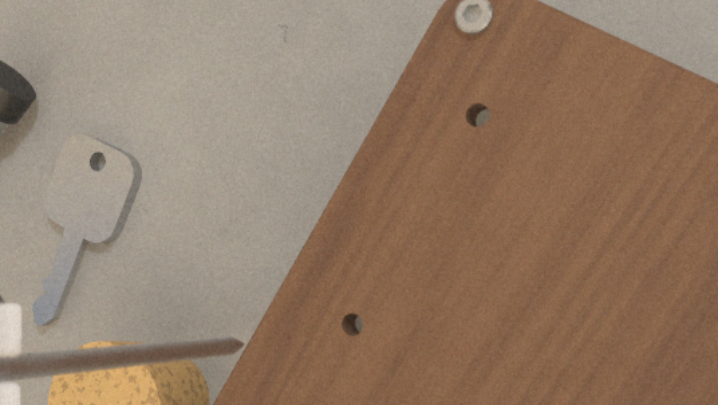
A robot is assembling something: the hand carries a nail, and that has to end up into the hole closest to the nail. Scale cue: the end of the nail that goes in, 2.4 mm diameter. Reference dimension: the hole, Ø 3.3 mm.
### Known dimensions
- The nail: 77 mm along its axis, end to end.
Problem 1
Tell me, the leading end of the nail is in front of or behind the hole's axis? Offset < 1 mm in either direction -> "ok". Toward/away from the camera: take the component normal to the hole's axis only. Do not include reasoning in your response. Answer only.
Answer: behind

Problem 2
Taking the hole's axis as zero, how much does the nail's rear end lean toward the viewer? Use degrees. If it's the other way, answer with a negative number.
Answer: -1.2

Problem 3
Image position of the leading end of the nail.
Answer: [243, 344]

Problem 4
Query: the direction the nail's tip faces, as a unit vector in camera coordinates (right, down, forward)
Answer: [0.53, 0.05, 0.85]

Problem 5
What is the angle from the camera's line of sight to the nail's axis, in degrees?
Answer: 29.2 degrees

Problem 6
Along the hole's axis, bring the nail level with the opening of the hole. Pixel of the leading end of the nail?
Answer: [321, 335]

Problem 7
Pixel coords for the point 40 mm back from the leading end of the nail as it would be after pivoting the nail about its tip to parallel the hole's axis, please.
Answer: [47, 366]
